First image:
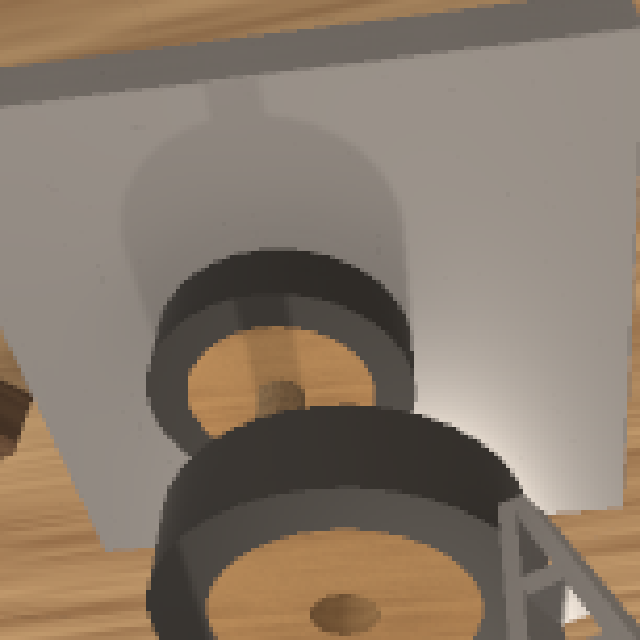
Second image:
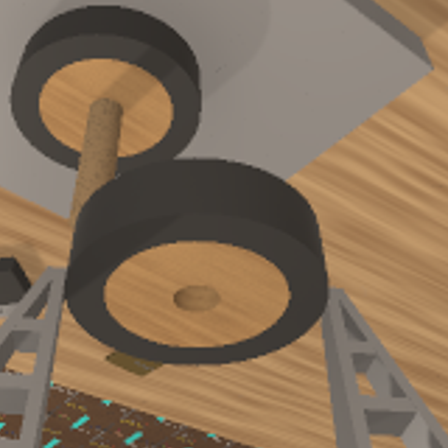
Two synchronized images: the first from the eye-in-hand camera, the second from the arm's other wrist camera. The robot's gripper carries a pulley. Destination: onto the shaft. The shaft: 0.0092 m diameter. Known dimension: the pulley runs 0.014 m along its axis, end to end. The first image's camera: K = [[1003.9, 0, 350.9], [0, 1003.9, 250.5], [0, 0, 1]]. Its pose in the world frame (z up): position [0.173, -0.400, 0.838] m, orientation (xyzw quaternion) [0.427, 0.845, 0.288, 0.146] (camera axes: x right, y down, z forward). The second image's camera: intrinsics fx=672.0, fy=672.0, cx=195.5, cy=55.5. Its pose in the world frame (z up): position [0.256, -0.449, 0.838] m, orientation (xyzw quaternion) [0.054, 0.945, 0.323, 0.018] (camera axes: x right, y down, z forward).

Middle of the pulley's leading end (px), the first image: [345, 527]
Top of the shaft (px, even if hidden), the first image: [268, 565]
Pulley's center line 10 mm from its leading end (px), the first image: [345, 588]
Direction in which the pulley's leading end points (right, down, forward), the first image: [0.00, -0.61, 0.79]
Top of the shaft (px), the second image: [88, 223]
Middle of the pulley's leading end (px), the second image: [196, 239]
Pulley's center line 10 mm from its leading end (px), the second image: [196, 280]
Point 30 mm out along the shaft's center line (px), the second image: [69, 347]
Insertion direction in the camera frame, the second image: [0.00, -0.61, 0.79]
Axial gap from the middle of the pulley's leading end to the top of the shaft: 9.1 mm
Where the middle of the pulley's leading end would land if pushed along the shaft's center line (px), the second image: [196, 206]
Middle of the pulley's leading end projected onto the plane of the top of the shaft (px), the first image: [345, 477]
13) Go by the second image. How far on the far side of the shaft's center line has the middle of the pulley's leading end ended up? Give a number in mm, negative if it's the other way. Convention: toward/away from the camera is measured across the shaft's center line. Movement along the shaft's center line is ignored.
-8.2
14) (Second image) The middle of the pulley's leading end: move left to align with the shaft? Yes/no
Yes
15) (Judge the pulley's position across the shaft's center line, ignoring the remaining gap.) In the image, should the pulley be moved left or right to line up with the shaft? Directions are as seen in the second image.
Left
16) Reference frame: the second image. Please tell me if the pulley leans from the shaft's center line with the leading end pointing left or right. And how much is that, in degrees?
0°
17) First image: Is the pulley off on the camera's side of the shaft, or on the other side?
the camera's side
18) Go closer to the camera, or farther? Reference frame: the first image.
Farther.
